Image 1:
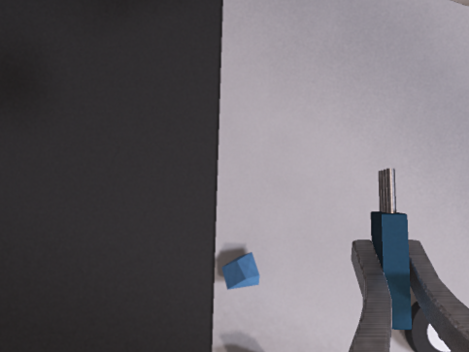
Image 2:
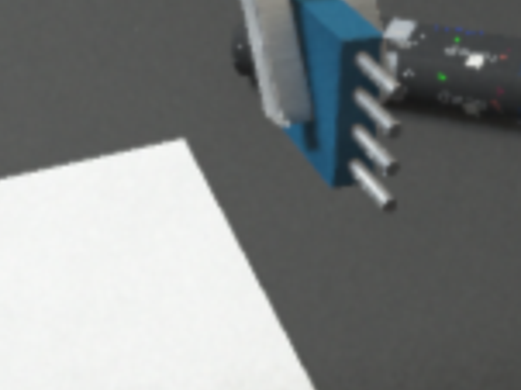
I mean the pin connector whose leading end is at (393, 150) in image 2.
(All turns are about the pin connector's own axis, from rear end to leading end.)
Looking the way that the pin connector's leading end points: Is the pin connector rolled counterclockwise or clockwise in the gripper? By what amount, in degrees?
Counterclockwise, 5°

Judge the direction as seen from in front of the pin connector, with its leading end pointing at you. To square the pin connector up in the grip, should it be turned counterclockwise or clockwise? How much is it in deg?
Counterclockwise, 5°
